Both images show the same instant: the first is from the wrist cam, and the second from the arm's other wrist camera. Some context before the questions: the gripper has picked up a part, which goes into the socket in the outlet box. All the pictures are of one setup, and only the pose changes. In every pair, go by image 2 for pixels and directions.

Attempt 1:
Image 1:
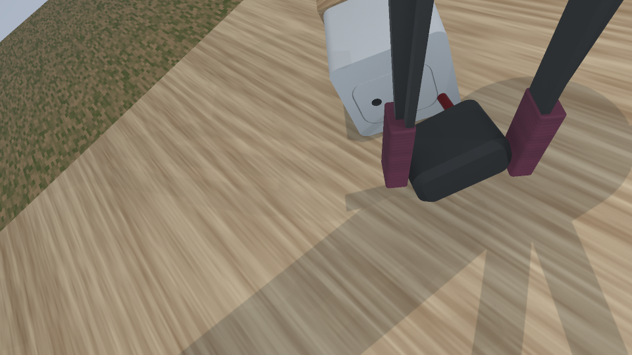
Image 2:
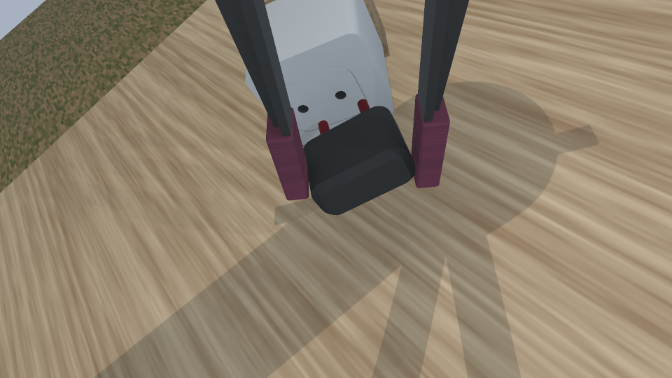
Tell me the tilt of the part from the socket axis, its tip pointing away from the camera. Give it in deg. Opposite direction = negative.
+10
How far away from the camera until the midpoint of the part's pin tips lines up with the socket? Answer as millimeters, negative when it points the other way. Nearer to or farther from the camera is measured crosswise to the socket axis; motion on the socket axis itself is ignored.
+6.2
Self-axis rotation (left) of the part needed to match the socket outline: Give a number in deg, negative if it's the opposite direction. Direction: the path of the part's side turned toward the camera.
-2
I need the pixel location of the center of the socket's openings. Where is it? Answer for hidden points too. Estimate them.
[321, 102]
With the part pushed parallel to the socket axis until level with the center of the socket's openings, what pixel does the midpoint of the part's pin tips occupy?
[340, 90]
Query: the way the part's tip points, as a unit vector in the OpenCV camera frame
[-0.17, -0.69, 0.70]

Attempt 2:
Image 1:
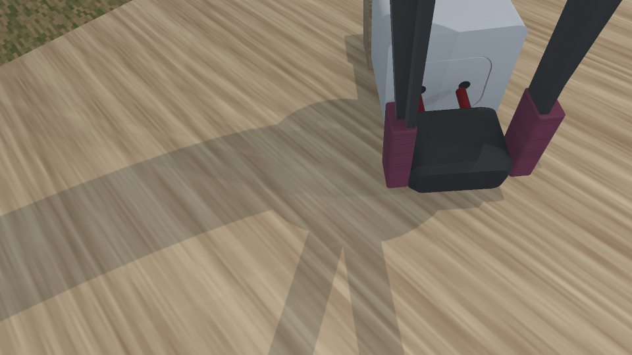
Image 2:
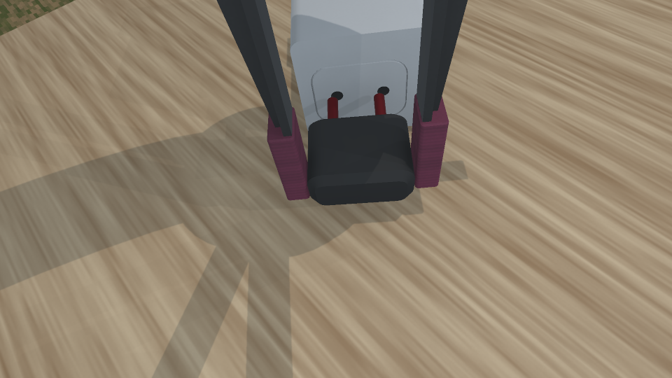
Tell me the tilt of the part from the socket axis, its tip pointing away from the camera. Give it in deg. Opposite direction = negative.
-3
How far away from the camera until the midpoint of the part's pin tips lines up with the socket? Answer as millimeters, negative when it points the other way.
-0.6
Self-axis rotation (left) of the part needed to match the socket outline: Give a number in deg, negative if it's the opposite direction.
0
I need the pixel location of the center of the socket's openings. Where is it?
[360, 93]
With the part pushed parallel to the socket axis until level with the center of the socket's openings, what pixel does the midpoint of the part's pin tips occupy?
[355, 95]
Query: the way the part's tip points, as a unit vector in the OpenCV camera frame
[-0.02, -0.85, 0.53]

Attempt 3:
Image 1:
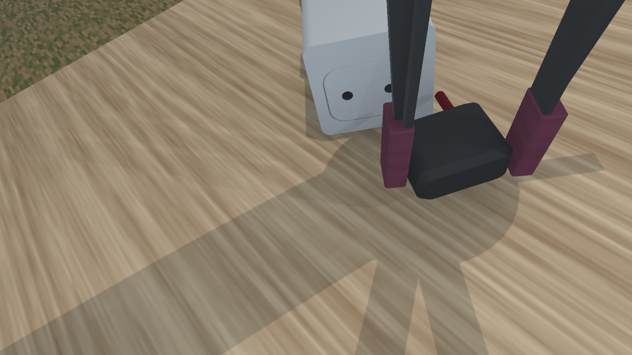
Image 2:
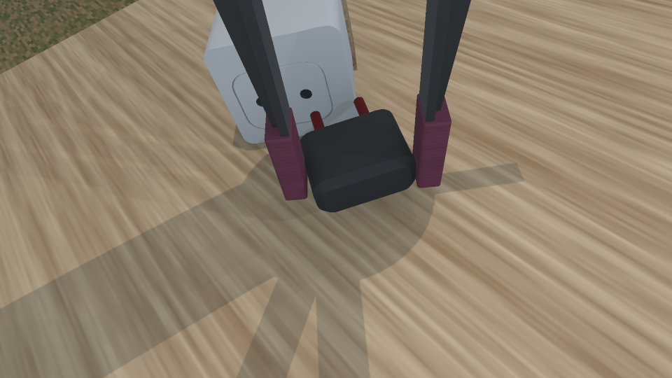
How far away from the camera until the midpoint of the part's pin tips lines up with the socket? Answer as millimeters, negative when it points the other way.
-1.1
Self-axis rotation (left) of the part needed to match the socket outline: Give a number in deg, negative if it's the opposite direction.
0
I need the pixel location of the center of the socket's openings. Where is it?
[283, 98]
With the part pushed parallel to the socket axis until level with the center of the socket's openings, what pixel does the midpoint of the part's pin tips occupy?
[336, 101]
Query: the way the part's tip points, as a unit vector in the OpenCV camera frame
[-0.24, -0.75, 0.61]

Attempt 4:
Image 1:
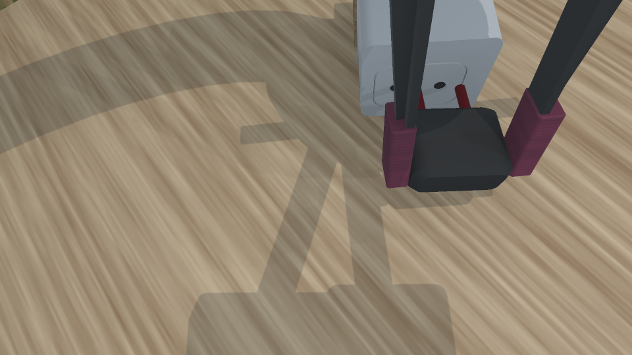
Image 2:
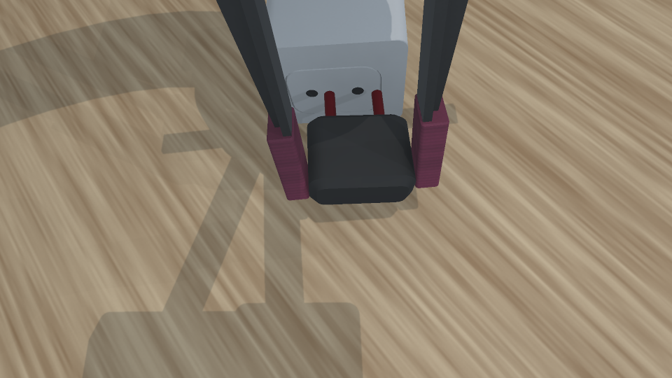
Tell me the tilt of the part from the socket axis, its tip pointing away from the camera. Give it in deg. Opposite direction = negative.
+3
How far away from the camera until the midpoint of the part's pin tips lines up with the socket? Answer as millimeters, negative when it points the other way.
+3.8
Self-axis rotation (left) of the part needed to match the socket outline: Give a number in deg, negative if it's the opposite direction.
+7
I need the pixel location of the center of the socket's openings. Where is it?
[334, 92]
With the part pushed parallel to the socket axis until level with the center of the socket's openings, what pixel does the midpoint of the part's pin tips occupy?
[352, 86]
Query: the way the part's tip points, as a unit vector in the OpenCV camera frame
[-0.05, -0.89, 0.45]
